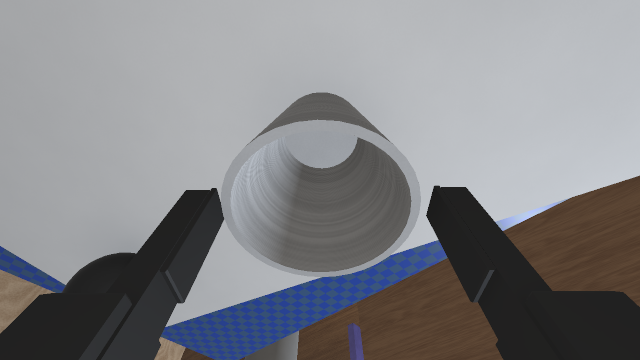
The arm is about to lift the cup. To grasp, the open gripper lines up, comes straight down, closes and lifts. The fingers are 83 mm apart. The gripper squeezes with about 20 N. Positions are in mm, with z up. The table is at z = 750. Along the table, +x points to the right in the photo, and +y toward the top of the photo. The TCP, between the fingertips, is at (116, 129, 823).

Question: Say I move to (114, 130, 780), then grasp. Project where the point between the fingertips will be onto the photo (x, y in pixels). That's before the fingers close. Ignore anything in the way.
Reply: (321, 151)

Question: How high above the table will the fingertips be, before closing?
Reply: 30 mm

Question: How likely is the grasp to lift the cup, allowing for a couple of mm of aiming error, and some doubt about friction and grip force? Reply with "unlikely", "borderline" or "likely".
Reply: likely

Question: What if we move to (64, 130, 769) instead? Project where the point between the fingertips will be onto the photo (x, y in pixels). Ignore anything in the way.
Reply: (233, 143)

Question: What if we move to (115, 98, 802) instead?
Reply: (322, 224)

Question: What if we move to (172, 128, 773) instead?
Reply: (424, 149)

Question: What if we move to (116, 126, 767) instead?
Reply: (323, 148)
